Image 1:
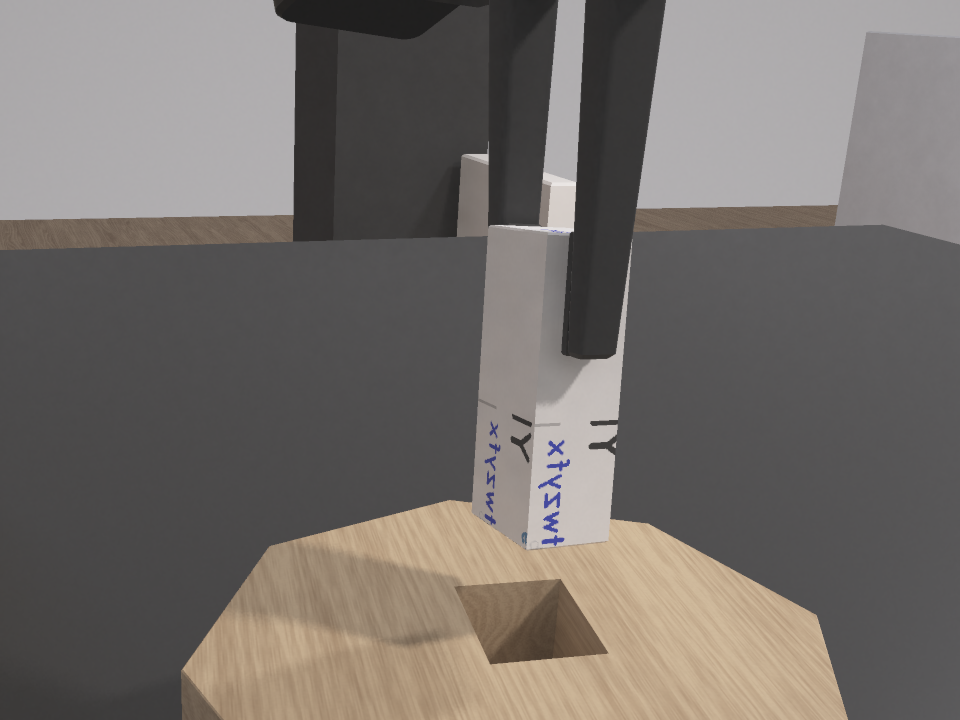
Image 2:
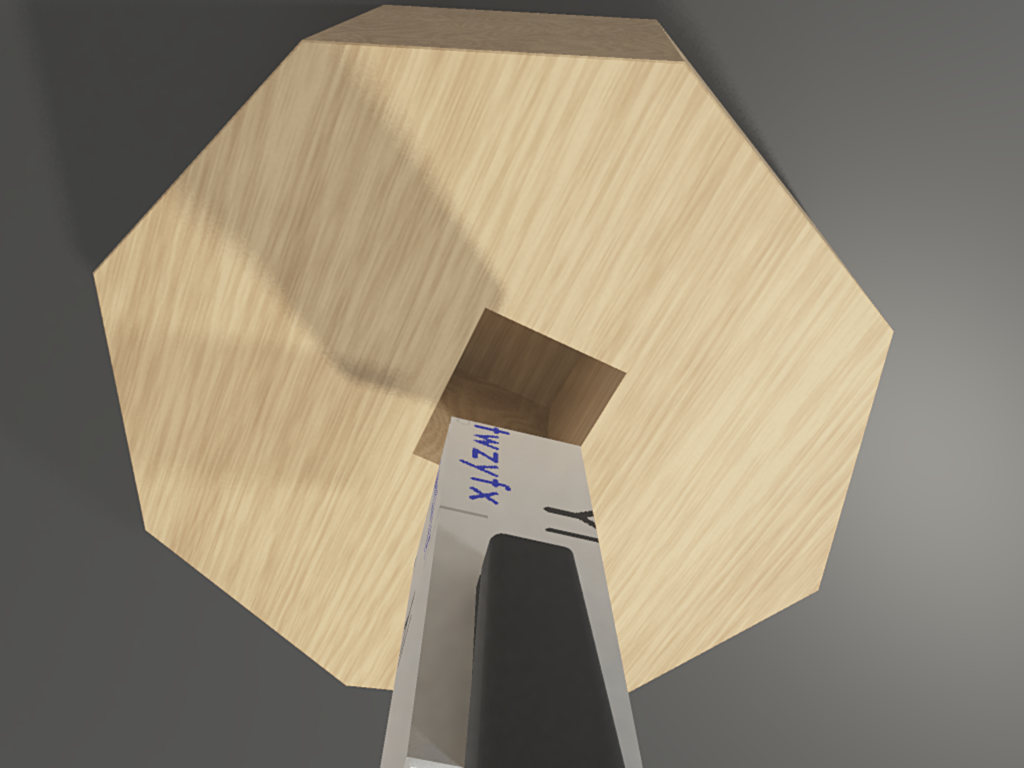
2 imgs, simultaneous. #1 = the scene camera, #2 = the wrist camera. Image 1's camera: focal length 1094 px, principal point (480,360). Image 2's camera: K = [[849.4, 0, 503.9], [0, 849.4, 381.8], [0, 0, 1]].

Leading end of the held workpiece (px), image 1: (537,528)
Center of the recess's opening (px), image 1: (527,618)
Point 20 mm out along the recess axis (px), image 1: (534,544)
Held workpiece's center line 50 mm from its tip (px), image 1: (552,316)
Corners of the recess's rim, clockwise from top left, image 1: (454,586), (560,578), (609,653), (490,664)
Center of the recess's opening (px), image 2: (515,414)
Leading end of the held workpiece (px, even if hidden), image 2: (495,504)
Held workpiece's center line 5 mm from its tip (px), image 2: (495,519)
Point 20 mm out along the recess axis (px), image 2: (506,474)
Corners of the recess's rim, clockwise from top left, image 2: (485,307), (626,372), (542,509), (412,453)
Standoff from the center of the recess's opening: 2.55 cm
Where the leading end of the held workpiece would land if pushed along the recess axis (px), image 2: (507,423)
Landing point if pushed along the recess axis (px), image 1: (529,624)
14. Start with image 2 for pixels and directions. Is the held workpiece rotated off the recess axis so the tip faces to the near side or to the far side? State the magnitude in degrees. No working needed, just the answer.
Far side, 7 degrees
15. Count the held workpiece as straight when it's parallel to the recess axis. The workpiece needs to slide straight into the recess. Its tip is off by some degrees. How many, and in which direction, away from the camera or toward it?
7 degrees, away from the camera.
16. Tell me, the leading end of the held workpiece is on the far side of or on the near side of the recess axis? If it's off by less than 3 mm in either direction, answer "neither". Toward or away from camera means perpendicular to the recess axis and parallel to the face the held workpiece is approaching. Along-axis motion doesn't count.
neither
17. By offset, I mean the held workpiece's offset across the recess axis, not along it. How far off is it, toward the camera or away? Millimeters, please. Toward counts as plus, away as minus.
-2.3 mm
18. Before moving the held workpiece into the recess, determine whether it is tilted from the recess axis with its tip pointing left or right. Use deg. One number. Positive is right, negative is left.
-4
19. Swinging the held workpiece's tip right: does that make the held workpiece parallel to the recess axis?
Yes
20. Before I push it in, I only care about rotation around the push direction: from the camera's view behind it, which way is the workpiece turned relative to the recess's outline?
Counterclockwise
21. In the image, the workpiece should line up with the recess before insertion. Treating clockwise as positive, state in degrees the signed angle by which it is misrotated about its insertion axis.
-11°
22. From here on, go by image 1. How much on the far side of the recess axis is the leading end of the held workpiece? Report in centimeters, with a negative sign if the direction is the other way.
-0.25
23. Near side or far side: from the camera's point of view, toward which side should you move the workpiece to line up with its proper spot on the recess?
Far side
